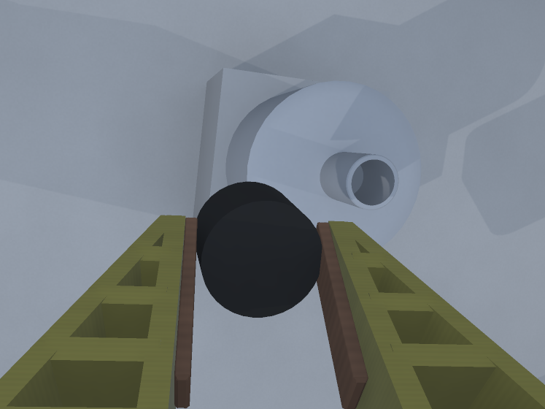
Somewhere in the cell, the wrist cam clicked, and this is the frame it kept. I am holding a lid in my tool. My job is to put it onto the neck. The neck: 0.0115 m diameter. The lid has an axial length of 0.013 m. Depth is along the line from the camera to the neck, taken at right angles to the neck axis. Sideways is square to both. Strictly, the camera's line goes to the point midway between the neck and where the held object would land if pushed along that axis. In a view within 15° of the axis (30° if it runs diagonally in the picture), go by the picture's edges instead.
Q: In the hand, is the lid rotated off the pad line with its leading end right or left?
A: left

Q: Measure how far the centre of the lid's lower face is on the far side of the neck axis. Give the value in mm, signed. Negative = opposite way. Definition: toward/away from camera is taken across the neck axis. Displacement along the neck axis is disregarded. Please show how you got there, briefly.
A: Leading end at x=246, y=233, neck at x=373, y=182
Gap along the axis ≈ 17.8 mm
Pushed straight on, it lands at x=229, y=216
Its miss has a component of 120.9 px toward the camera
Scale that way ≈ 4.75 px/mm
Offset = 120.9 / 4.75 = 25.5 mm
Answer: -25.5

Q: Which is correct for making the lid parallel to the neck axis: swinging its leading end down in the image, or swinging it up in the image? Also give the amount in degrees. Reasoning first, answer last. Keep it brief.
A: Leading end at x=246, y=233
10 mm back along its center line: x=258, y=253
If it were straight, that would be at x=260, y=245
The difference has a component of 8.0 px down in the image
At about 6.88 px/mm, that's 8.0 / 6.88 = 1.2 mm
Its tail end leans asin(1.2 / 10) = 7° that way, so its leading end points up in the image
Answer: down, 7°

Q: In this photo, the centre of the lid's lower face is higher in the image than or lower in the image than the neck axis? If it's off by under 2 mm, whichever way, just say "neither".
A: lower
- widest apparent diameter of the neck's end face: 57 px
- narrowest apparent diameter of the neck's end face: 52 px
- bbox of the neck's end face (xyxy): [346, 154, 399, 210]
